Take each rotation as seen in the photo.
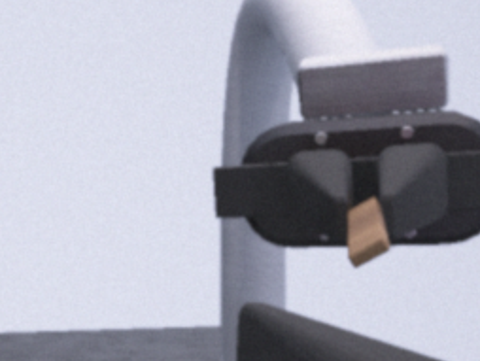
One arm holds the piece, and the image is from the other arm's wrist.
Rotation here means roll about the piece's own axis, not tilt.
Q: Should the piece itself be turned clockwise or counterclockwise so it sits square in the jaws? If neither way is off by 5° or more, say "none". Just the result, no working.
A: Clockwise
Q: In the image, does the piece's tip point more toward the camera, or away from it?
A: Toward
